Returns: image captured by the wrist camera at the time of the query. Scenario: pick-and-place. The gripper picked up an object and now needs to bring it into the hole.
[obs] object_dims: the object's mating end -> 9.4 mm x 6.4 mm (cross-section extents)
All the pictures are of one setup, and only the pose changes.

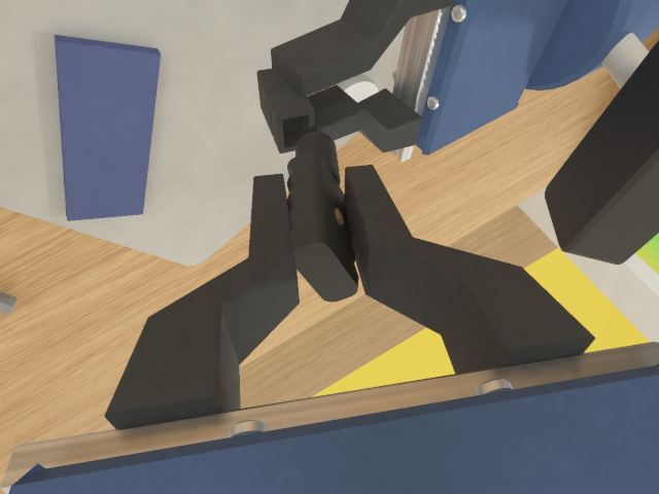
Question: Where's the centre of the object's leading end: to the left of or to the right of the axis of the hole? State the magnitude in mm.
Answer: Right, 3.9 mm
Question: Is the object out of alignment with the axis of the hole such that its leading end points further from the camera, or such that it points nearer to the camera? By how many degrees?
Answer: Further, 16°
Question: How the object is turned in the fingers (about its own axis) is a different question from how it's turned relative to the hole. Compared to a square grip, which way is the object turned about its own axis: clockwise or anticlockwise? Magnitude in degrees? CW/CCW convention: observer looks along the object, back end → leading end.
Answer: Anticlockwise, 26°
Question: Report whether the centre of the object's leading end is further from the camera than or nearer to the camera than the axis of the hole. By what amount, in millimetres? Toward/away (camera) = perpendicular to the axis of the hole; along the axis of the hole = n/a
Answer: Further, 1.7 mm
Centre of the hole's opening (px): [296, 132]

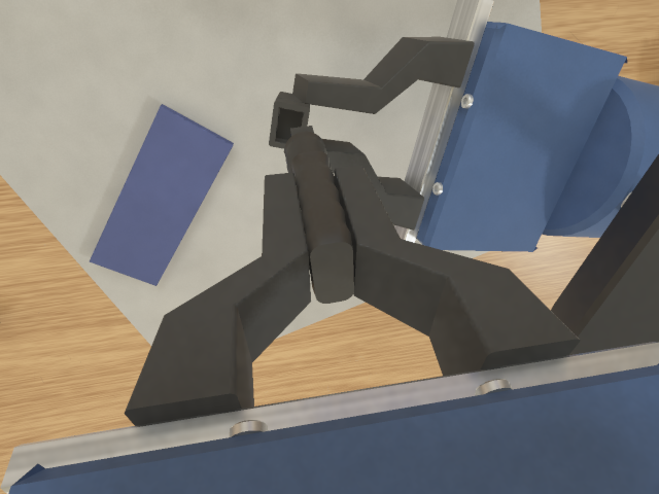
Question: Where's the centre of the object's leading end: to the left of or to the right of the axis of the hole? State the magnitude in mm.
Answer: Right, 4.6 mm
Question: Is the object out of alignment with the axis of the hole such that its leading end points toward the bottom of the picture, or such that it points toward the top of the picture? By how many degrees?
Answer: Up, 18°
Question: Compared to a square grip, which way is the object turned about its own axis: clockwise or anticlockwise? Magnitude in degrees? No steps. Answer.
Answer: Anticlockwise, 3°
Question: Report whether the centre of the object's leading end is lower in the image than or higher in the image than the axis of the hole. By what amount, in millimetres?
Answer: Lower, 1.2 mm
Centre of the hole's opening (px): [288, 127]

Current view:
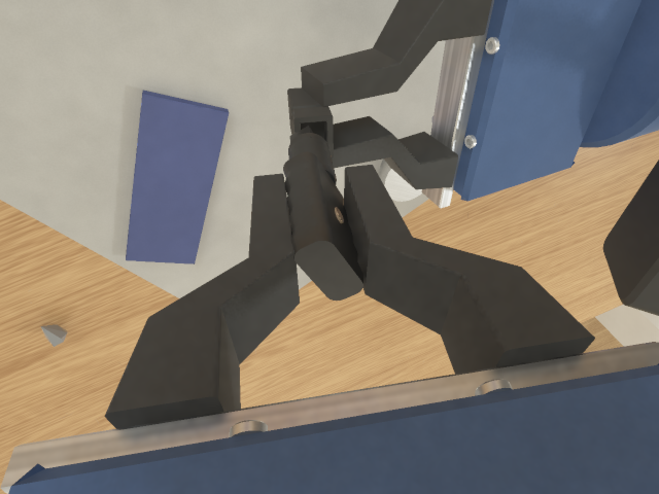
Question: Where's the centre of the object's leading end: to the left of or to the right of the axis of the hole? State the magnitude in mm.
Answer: Left, 2.3 mm
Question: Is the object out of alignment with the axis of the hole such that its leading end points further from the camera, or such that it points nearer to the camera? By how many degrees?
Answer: Nearer, 2°
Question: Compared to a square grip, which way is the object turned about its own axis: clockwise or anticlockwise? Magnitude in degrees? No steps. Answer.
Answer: Anticlockwise, 27°
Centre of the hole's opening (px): [314, 139]

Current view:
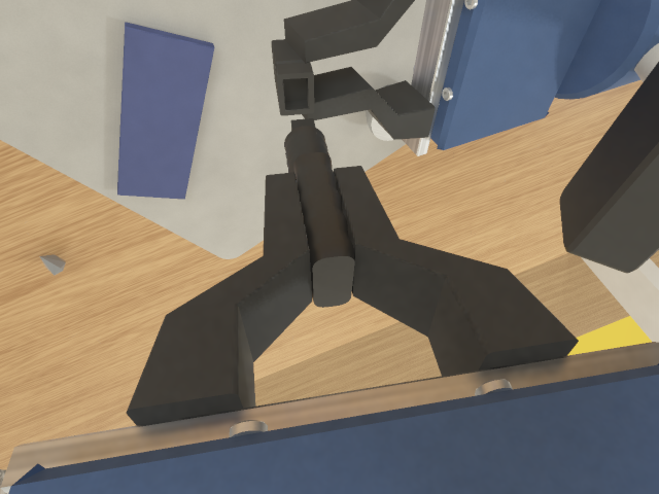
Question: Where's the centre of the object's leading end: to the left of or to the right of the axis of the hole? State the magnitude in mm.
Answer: Left, 0.4 mm
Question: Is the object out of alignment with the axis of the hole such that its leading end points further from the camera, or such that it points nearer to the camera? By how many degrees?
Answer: 0°
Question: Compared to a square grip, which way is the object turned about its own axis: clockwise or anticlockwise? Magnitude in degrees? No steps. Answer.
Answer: 0°
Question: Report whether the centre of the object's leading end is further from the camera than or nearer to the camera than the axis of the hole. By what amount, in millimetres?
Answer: Further, 0.1 mm
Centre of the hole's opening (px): [296, 94]

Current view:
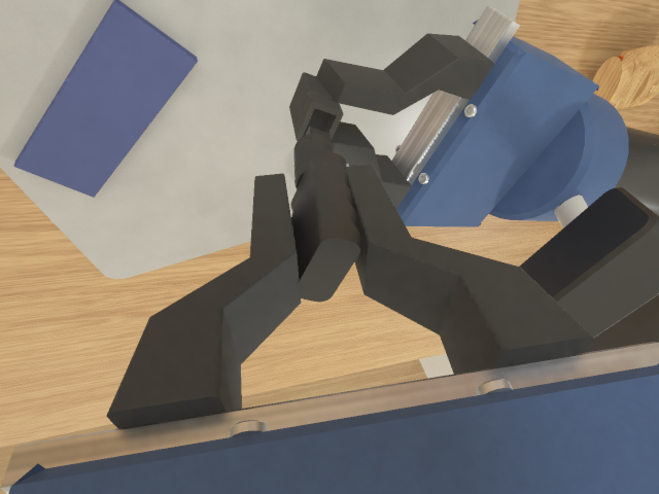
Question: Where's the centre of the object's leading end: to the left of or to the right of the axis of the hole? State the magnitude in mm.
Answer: Left, 3.1 mm
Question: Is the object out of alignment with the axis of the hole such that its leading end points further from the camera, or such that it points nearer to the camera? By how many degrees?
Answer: Further, 3°
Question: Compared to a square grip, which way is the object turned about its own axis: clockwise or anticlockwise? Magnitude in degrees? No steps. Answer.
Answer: Clockwise, 24°
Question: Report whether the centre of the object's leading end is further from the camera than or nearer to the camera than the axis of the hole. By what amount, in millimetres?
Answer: Nearer, 3.6 mm
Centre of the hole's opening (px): [319, 126]

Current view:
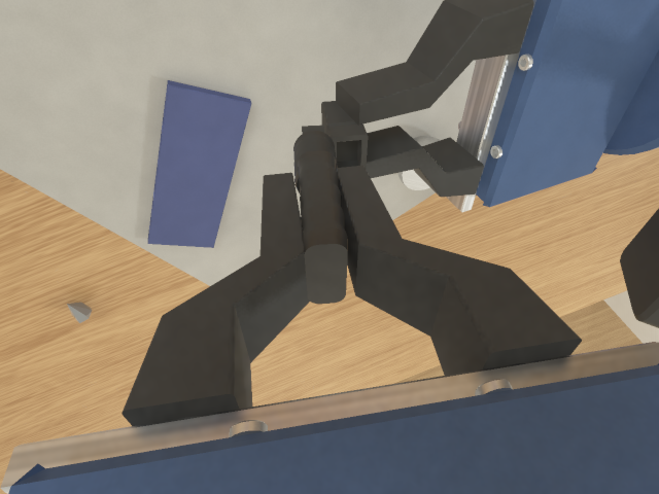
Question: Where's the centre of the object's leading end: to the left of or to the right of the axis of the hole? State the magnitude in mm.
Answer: Left, 9.1 mm
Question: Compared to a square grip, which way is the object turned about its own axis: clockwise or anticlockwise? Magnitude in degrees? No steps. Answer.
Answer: 0°
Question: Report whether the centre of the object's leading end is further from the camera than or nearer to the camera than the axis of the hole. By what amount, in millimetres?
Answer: Nearer, 9.3 mm
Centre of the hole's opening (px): [348, 156]

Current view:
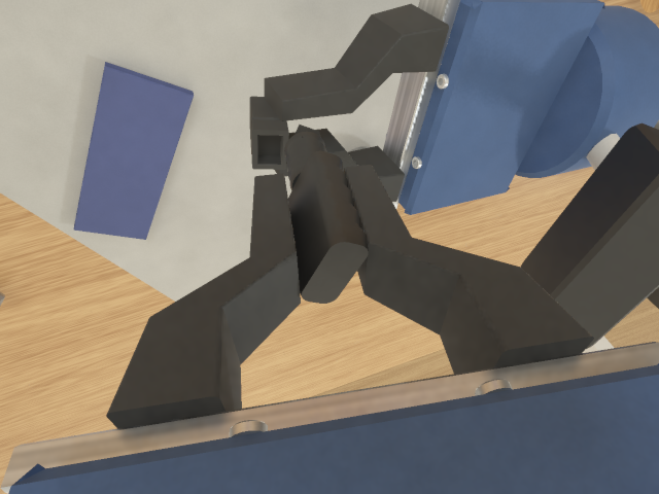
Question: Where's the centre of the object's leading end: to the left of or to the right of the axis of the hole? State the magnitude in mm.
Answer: Right, 10.4 mm
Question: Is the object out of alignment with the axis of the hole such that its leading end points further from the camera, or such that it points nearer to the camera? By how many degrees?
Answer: 0°
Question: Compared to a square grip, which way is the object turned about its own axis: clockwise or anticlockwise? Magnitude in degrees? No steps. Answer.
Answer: Clockwise, 26°
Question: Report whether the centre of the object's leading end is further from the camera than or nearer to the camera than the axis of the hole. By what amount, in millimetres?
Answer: Nearer, 7.1 mm
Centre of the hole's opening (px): [270, 150]

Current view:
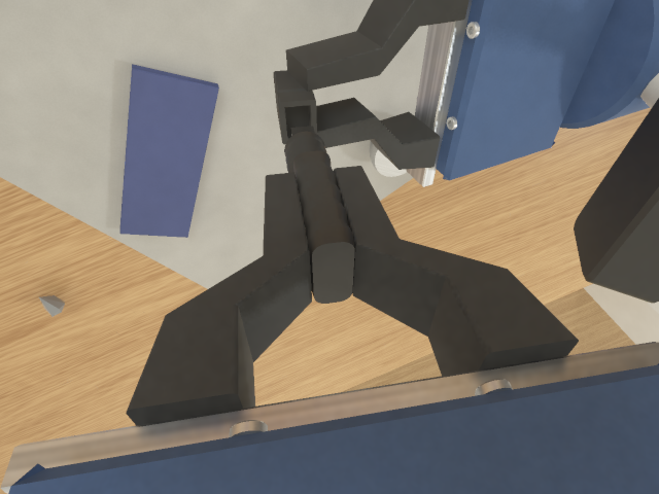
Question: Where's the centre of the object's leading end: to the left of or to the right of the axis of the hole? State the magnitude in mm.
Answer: 0.0 mm
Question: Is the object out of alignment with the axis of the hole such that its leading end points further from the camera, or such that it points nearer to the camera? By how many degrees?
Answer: 0°
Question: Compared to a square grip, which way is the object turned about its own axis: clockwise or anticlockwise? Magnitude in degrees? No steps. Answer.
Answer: 0°
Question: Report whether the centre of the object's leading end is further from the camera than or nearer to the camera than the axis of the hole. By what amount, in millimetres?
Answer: 0.0 mm
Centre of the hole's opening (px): [298, 122]
